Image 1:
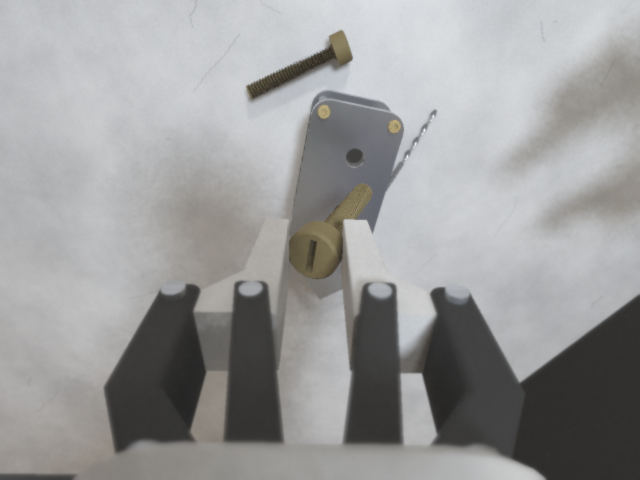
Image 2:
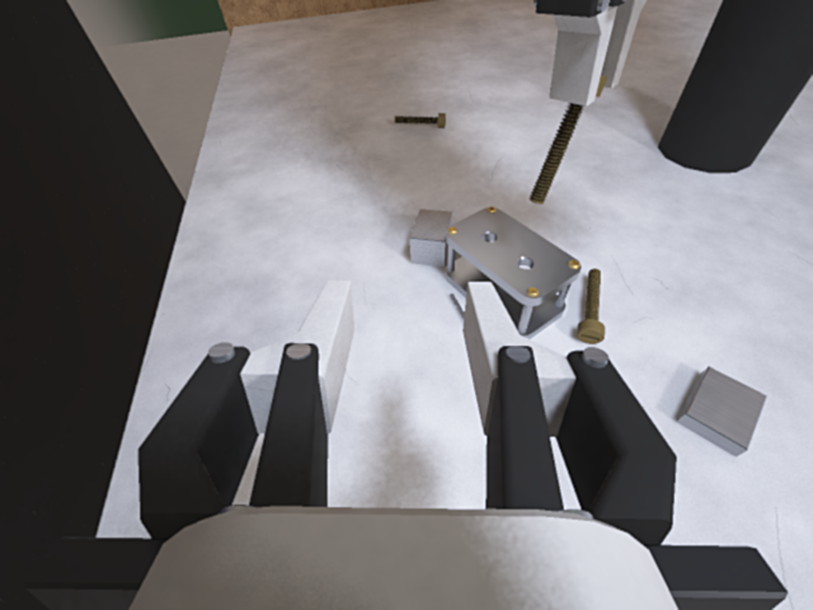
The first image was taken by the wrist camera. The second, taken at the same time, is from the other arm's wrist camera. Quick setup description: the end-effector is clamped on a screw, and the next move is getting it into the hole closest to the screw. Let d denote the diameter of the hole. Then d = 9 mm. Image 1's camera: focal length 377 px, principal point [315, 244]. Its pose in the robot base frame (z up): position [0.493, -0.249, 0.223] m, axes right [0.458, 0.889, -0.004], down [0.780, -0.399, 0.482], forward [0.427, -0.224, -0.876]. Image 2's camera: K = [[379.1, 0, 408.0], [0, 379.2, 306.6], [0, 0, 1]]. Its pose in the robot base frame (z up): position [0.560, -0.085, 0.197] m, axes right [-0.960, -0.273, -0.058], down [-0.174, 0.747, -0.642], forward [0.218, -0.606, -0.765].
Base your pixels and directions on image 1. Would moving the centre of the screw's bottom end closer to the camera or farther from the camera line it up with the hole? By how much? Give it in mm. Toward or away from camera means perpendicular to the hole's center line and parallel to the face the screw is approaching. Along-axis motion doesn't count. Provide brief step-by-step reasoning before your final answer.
Image 1: tip at [363, 192], hole at [354, 157]
Image 2: tip at [536, 201], hole at [525, 263]
Let g be the gap along the axis, d the offset away from image 1's camera, and s the offset to the right in image 1
s ≈ -1.1 mm
In image 1 it looks 14.0 mm out along the axis: 0.29 g + 0.96 d + 0.01 s = 14.0
In image 2 it looks 31.0 mm out along the axis: 0.74 g + 0.04 d - 0.67 s = 31.0
Solving: g = 40.8 mm, d = 2.3 mm
Final answer: 2.3 mm closer
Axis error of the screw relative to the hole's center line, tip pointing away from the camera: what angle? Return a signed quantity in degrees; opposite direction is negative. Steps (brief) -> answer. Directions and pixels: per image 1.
Tip at [363, 192]
50 mm back along its center line: [319, 246]
If it were straight, that would be at [381, 256]
The difference has a component of 21.6 px closer to the camera
At about 3.03 px/mm, that's 21.6 / 3.03 = 7.1 mm
Its back end leans asin(7.1 / 50) = 8° that way, so its tip points farther from the camera
Final answer: 8
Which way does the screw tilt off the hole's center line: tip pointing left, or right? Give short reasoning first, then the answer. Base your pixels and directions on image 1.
Tip at [363, 192]
50 mm back along its center line: [319, 246]
If it were straight, that would be at [381, 256]
The difference has a component of 56.7 px left
At about 3.49 px/mm, that's 56.7 / 3.49 = 16.2 mm
Its back end leans asin(16.2 / 50) = 19° that way, so its tip points right
Final answer: right
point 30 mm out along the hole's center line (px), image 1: [361, 177]
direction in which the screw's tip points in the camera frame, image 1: [0.36, -0.43, 0.83]
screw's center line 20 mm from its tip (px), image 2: [553, 161]
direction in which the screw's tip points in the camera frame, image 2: [-0.21, 0.79, 0.57]
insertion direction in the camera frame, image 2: [0.06, 0.64, 0.76]
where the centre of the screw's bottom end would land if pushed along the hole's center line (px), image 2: [522, 260]
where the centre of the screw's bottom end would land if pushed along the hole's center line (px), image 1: [354, 162]
